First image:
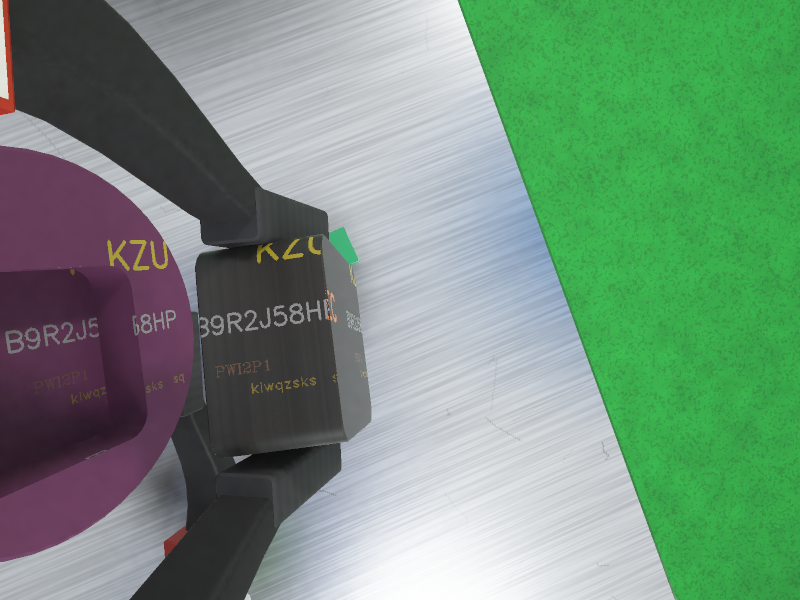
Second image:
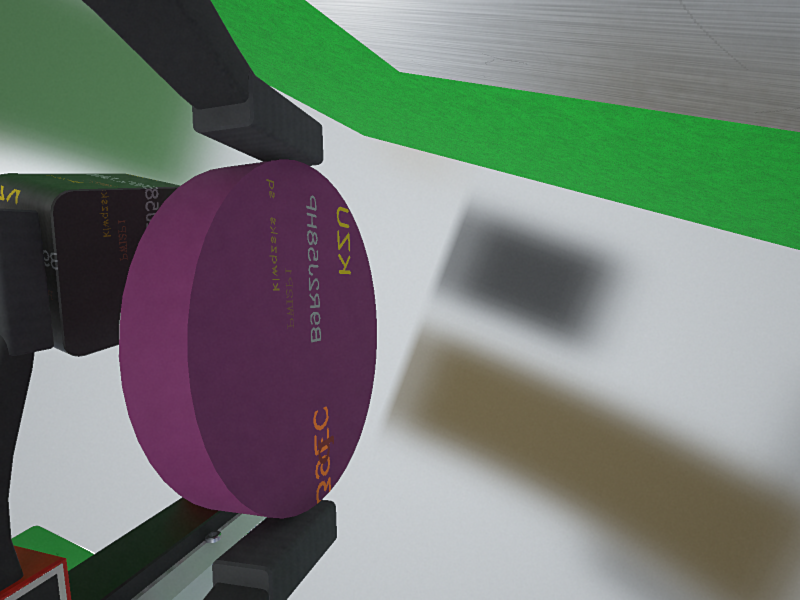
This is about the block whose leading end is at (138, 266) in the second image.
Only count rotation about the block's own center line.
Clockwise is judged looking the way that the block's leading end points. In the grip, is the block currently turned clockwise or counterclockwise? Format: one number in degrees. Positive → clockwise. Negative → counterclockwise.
8.0

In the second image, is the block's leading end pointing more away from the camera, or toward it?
Toward
